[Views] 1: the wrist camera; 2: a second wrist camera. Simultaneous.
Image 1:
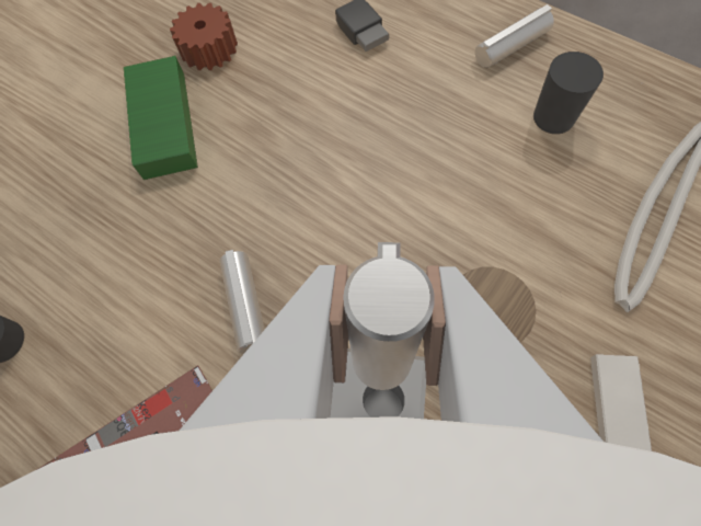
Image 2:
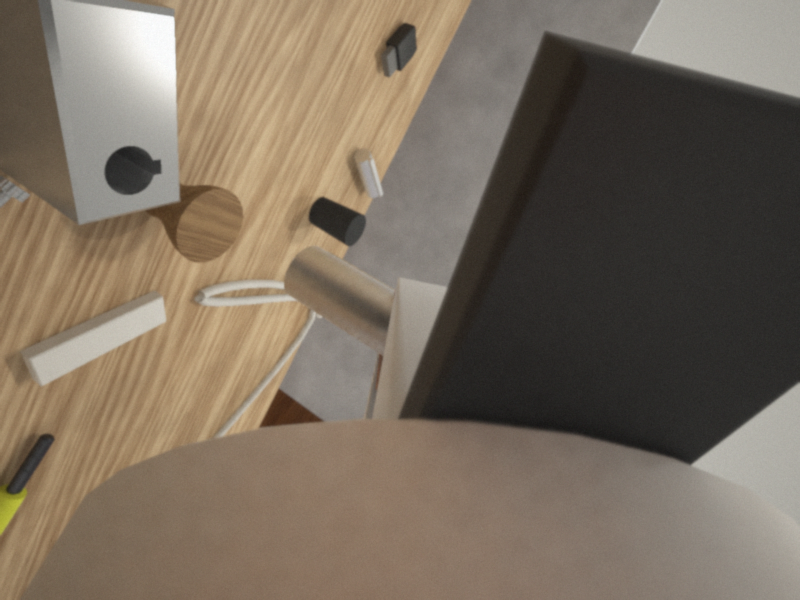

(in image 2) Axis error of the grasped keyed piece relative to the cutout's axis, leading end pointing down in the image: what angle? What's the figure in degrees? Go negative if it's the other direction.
-1

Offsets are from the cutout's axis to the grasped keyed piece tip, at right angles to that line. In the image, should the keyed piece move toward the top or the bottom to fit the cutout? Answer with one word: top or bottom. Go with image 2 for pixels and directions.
bottom

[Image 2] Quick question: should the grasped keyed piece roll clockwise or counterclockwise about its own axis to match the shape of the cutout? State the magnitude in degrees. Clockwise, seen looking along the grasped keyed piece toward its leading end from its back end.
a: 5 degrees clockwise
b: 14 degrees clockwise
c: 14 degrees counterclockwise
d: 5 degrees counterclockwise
a

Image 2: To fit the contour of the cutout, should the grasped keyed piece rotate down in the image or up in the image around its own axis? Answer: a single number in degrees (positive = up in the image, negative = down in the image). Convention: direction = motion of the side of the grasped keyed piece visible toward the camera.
5

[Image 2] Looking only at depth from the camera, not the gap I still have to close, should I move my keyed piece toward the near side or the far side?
Toward the far side.

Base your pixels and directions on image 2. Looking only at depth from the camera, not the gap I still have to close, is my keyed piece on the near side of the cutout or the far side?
It's on the near side.
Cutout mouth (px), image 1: (383, 399)
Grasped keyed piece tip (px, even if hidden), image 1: (381, 360)
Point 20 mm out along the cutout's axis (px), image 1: (384, 391)
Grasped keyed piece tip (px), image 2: (301, 269)
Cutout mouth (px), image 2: (130, 171)
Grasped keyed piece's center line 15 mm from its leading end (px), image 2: (350, 299)
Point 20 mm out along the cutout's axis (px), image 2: (176, 198)
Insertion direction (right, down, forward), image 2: [-0.83, -0.48, 0.30]
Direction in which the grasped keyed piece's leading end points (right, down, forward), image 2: [-0.82, -0.49, 0.29]
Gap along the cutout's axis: 66 mm
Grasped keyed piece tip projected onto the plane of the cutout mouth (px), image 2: (130, 166)
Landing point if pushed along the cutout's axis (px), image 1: (380, 399)
